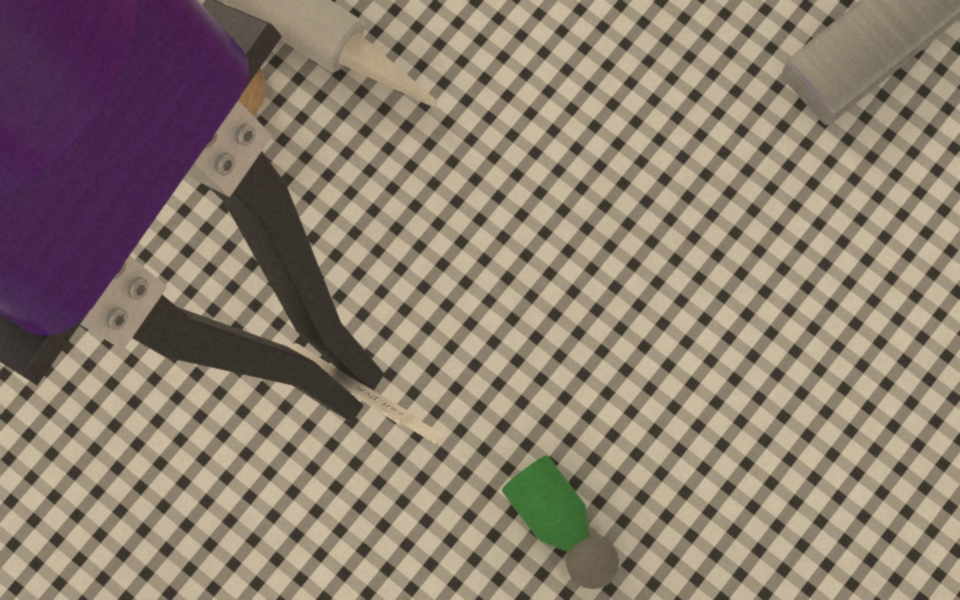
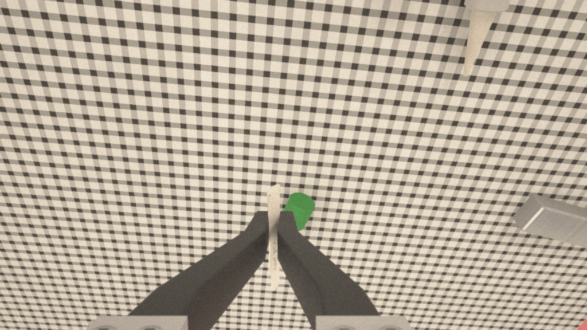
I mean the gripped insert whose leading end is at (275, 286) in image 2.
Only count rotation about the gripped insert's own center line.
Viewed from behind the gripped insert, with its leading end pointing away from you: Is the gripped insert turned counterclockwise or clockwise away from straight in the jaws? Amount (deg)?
26 degrees clockwise

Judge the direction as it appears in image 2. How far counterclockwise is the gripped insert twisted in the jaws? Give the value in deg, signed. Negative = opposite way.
-26

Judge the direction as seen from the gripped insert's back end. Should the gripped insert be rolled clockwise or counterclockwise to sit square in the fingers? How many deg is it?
26 degrees counterclockwise

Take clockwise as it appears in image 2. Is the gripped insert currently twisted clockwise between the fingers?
Yes
